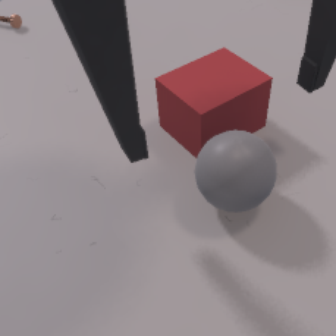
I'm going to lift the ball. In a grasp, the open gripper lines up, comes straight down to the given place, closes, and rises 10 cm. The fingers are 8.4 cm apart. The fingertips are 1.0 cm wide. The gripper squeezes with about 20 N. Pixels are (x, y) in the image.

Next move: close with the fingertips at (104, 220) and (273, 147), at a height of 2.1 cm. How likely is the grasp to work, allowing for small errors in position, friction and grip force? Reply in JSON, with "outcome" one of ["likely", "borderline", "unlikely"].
{"outcome": "likely"}
